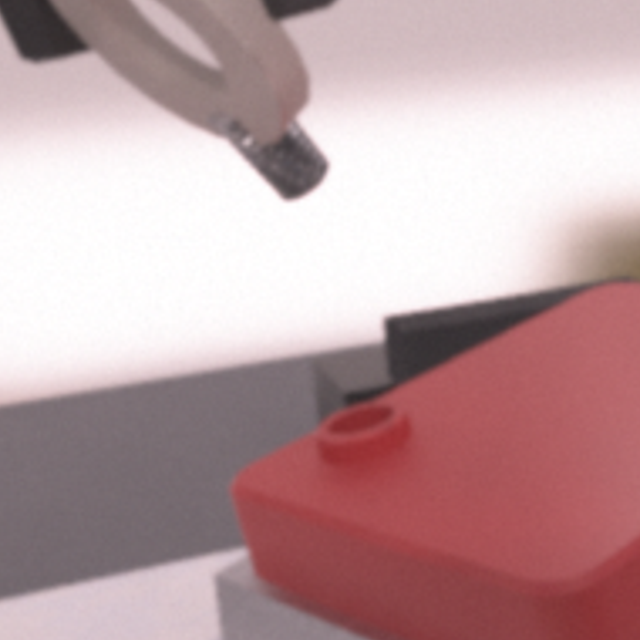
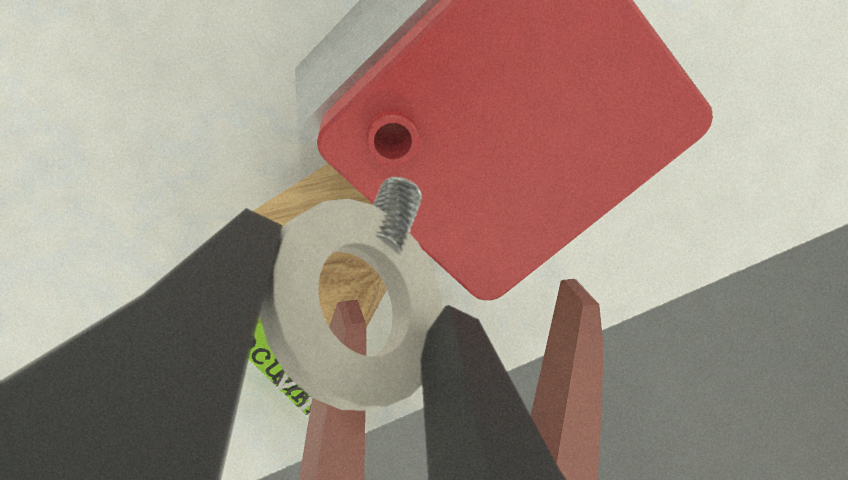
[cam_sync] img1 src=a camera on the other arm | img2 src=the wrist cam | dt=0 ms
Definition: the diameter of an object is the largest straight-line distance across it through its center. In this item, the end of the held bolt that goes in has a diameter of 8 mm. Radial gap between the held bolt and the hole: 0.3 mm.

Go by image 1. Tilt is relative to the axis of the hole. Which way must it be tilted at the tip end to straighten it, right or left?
left
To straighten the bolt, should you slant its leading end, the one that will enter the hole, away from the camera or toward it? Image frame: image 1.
toward
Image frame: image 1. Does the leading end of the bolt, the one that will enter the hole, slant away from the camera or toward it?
away
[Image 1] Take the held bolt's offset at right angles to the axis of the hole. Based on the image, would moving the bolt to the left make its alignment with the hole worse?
No
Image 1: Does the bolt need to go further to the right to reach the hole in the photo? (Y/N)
N
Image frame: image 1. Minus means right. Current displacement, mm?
-1.1 mm
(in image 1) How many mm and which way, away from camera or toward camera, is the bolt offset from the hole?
0.8 mm away from the camera.
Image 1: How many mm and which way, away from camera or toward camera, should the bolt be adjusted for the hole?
0.8 mm toward the camera.
